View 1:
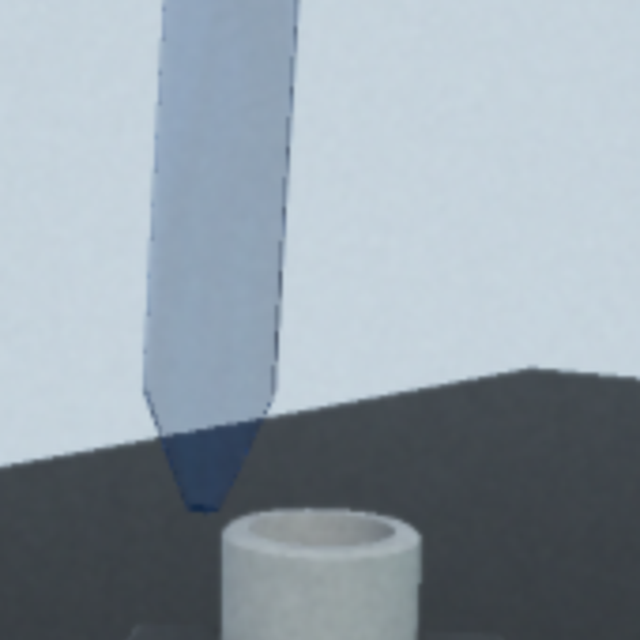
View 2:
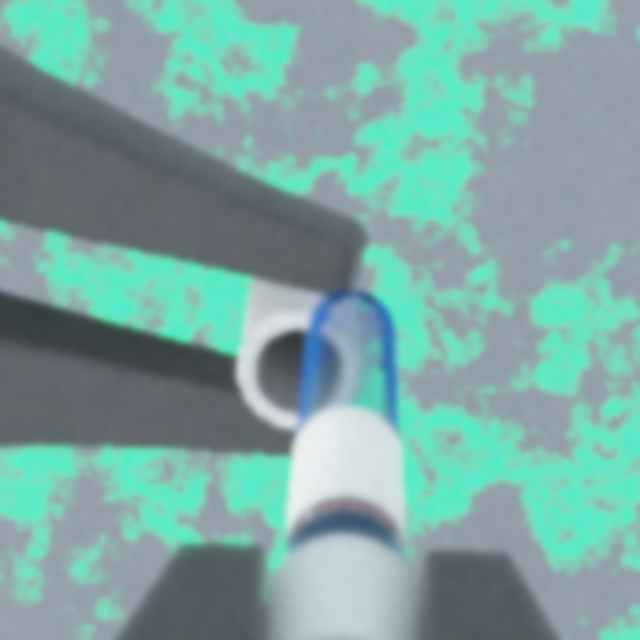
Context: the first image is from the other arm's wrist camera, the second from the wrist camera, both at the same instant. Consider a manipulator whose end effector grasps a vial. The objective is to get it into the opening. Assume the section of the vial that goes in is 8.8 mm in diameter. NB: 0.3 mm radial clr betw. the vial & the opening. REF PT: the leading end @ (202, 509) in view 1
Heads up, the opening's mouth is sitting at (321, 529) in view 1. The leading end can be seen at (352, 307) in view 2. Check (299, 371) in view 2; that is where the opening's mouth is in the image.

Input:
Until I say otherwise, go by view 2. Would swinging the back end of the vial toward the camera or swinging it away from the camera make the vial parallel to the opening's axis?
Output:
Toward
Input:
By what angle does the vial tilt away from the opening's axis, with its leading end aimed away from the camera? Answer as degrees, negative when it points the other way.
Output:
-2
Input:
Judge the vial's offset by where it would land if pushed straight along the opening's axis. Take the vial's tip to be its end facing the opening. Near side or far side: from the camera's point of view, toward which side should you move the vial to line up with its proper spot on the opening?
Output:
Far side
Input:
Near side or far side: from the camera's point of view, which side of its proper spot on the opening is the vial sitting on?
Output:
Near side
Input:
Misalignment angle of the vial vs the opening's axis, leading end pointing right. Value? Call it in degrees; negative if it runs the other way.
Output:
1
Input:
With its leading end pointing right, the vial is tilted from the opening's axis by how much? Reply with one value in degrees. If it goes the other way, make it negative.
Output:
1
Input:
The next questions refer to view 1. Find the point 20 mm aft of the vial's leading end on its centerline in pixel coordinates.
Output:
(218, 207)
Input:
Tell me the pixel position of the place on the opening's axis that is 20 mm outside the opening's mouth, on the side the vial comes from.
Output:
(331, 216)
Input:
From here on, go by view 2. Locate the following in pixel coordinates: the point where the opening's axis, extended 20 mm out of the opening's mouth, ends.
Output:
(296, 438)
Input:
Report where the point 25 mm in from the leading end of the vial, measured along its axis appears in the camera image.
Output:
(349, 393)
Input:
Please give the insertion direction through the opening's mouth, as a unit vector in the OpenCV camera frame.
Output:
[-0.03, -0.24, 0.97]
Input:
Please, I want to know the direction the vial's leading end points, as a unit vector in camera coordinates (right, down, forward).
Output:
[-0.01, -0.27, 0.96]
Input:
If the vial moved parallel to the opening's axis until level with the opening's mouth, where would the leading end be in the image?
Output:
(352, 306)
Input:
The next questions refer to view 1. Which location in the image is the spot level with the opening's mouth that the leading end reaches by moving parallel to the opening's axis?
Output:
(202, 511)
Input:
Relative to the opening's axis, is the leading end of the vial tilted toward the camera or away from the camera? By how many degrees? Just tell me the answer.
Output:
Away, 1°
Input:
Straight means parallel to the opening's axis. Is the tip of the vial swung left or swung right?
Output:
It's swung left.
